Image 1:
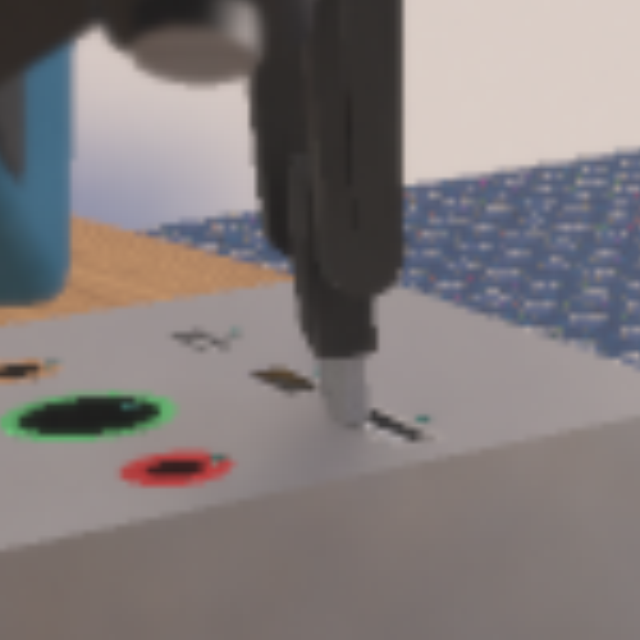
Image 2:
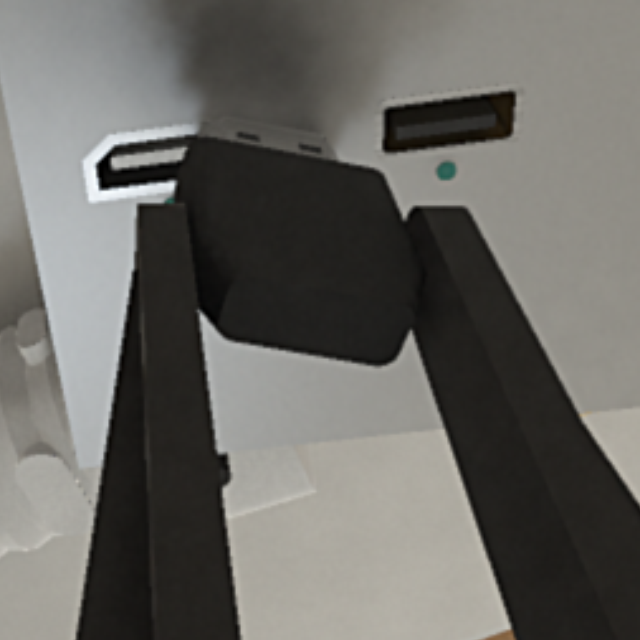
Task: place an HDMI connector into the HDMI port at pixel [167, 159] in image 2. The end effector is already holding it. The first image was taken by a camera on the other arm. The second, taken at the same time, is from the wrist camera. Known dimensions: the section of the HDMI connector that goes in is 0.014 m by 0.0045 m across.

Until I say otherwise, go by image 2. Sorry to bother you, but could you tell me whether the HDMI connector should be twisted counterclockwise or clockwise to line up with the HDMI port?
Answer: Counterclockwise
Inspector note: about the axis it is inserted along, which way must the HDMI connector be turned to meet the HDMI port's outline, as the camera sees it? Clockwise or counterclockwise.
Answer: counterclockwise
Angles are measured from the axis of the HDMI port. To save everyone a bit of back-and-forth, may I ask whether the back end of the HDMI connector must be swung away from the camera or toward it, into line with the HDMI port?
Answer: Away
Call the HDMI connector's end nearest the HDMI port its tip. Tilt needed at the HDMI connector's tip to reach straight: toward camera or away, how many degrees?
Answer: Toward, 2°
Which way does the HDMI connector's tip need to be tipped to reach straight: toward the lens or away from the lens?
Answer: Toward the lens, by 2°.
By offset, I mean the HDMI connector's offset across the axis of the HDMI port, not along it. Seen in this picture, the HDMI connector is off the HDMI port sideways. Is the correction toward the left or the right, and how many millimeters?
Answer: Toward the left, 10 mm
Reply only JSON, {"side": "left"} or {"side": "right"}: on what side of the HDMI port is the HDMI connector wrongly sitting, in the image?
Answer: {"side": "right"}
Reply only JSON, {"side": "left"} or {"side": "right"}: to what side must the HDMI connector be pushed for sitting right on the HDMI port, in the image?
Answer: {"side": "left"}
